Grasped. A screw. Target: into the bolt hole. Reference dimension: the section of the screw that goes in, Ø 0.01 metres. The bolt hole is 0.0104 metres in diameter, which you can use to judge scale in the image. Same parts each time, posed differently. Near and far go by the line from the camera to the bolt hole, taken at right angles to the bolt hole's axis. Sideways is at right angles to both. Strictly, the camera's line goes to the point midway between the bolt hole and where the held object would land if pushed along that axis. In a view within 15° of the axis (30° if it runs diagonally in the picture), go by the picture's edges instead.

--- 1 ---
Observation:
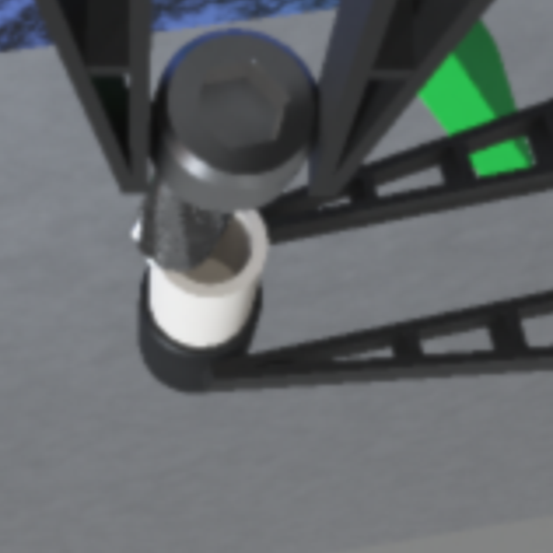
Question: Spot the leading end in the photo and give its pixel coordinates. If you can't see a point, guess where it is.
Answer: [173, 232]

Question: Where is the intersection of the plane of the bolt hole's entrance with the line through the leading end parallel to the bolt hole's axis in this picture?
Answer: [173, 241]

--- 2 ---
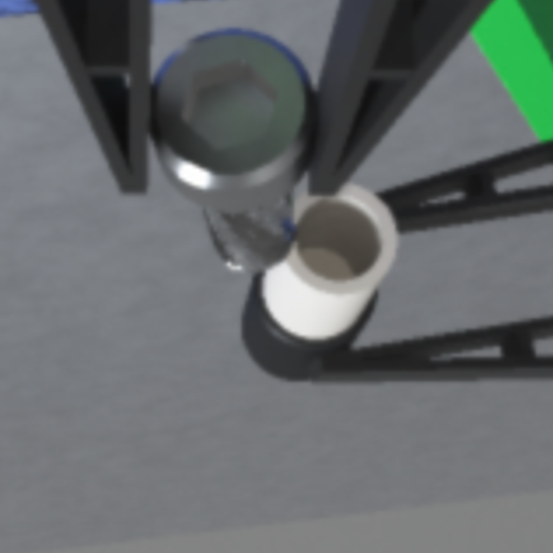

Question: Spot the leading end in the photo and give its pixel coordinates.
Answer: [253, 233]

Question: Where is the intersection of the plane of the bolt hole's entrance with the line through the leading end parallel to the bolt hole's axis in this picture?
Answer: [253, 235]

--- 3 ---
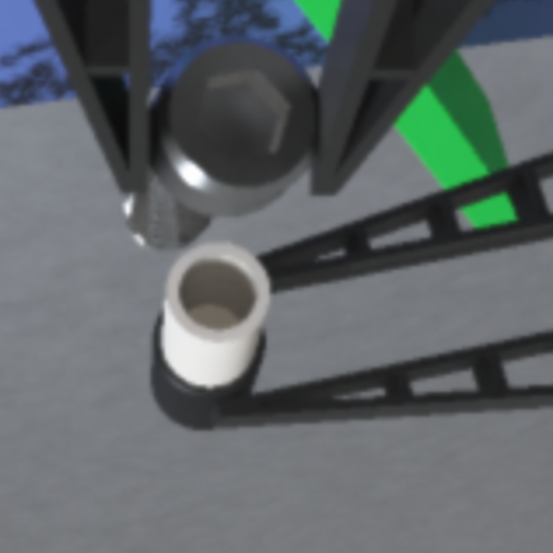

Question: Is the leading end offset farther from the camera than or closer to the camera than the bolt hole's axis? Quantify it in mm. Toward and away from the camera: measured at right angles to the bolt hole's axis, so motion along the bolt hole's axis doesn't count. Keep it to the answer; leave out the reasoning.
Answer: 2 mm farther

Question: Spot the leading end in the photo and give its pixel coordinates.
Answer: [164, 210]

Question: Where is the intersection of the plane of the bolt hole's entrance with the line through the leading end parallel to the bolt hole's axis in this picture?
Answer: [160, 272]

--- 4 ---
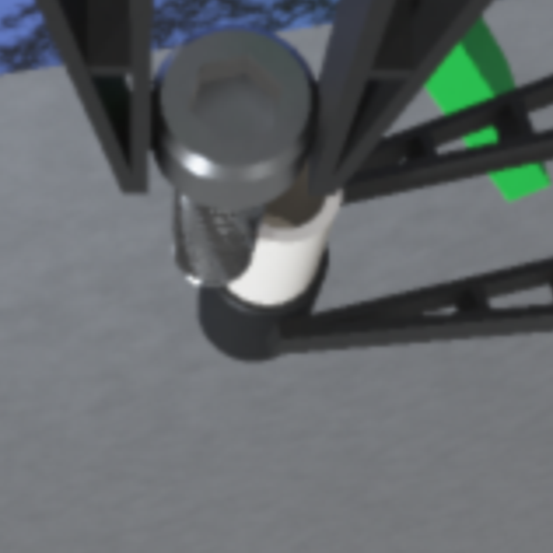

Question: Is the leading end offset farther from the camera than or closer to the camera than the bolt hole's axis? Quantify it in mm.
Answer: 9 mm closer

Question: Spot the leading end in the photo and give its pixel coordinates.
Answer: [212, 248]

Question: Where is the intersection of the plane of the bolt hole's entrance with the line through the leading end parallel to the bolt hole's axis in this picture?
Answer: [212, 248]

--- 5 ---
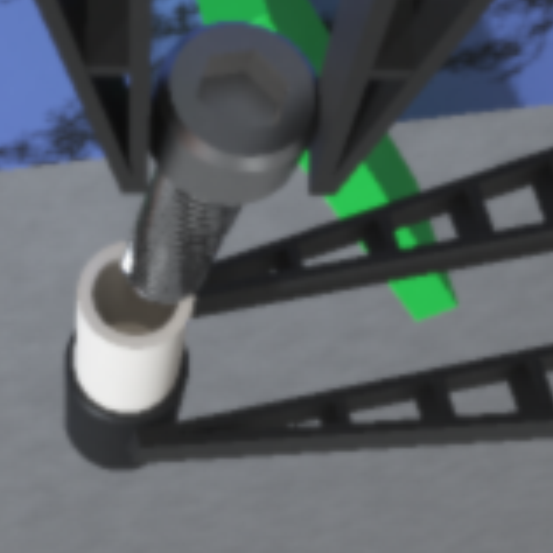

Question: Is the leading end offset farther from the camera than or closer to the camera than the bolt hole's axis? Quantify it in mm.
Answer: 3 mm farther

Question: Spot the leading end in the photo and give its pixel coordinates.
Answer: [163, 265]

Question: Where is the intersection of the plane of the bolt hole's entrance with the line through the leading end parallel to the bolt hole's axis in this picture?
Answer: [161, 276]

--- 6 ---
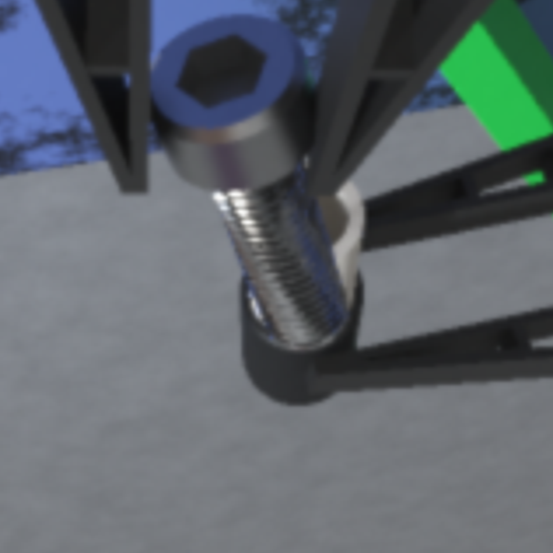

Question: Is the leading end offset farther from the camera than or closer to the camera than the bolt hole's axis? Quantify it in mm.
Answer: 14 mm closer

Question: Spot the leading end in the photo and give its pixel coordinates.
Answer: [307, 315]

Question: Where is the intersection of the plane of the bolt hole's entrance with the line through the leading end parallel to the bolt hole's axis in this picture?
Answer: [306, 326]

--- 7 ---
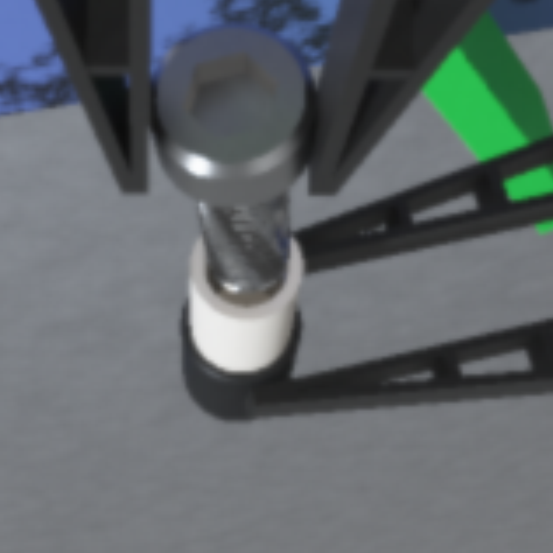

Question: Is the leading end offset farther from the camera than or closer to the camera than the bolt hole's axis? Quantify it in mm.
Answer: 1 mm closer

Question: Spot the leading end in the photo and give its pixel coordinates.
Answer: [248, 254]

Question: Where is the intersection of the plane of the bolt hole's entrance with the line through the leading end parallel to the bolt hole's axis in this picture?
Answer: [246, 277]

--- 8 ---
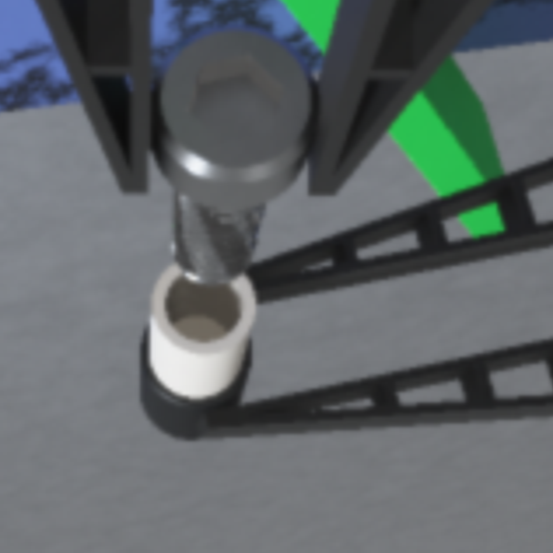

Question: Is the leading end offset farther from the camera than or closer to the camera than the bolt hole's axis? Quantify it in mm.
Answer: 0 mm

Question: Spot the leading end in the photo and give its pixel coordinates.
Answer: [212, 246]

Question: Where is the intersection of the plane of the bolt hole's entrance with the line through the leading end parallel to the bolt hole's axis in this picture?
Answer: [203, 304]
